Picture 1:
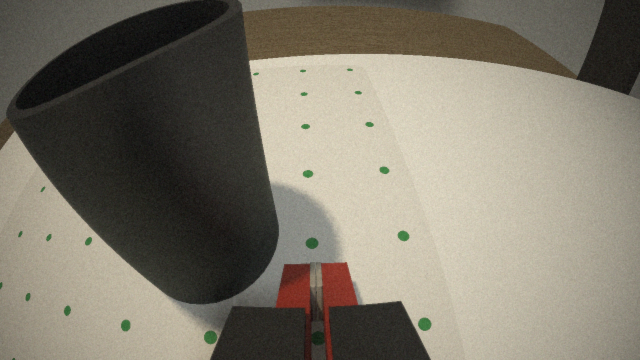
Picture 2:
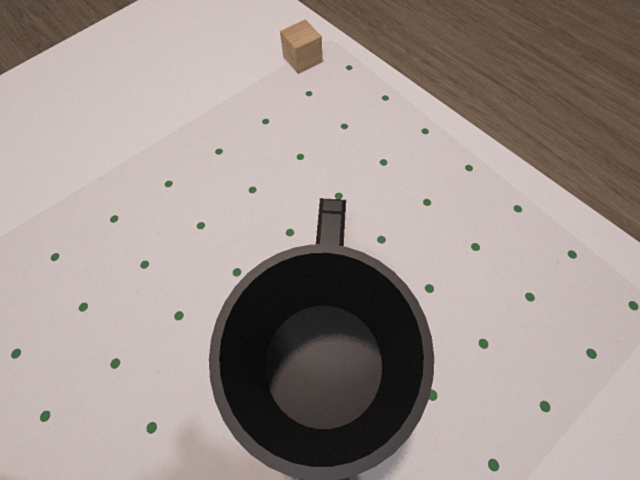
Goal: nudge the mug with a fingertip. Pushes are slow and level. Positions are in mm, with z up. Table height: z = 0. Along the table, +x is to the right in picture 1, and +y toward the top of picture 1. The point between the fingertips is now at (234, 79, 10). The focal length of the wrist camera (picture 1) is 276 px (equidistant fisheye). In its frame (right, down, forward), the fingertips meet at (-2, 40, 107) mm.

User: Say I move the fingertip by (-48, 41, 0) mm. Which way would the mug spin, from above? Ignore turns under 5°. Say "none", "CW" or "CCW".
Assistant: CCW
